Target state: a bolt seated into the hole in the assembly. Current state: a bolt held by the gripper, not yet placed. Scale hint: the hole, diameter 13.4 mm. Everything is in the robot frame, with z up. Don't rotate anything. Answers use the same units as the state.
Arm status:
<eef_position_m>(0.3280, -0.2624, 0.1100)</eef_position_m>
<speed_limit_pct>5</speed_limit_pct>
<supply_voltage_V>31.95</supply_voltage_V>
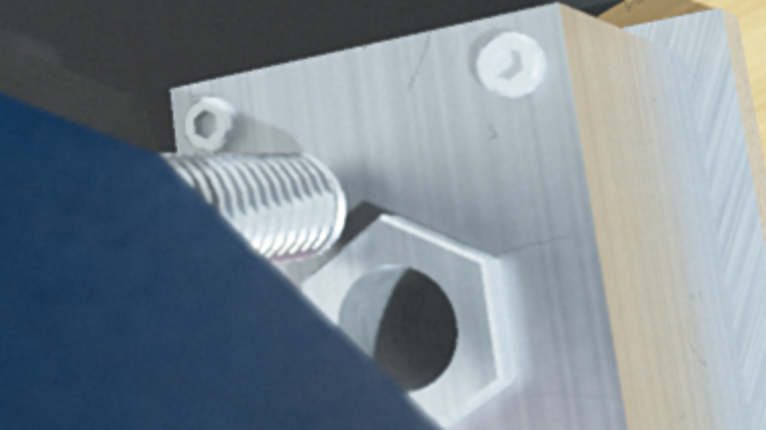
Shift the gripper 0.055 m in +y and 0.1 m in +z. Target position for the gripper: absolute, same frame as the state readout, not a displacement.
(0.3280, -0.2074, 0.2100)
